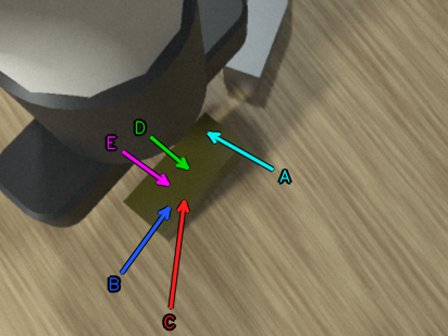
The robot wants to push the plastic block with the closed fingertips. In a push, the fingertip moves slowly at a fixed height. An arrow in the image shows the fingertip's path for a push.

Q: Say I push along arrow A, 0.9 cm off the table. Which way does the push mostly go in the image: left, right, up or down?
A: left

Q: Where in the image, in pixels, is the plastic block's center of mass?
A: [186, 178]

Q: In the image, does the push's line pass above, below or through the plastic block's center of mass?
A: Above it

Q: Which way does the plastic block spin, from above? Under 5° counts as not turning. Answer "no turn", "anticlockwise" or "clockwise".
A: anticlockwise
